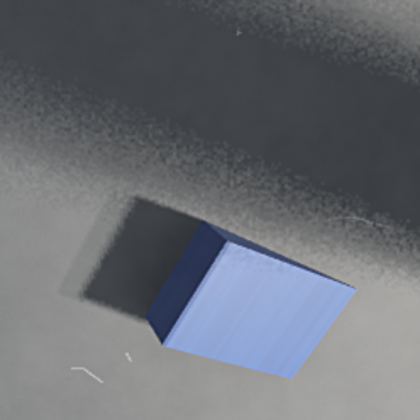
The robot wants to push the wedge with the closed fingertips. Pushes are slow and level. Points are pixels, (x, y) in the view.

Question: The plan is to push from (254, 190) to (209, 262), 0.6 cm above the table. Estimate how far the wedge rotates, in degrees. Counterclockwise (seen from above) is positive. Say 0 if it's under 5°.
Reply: 21
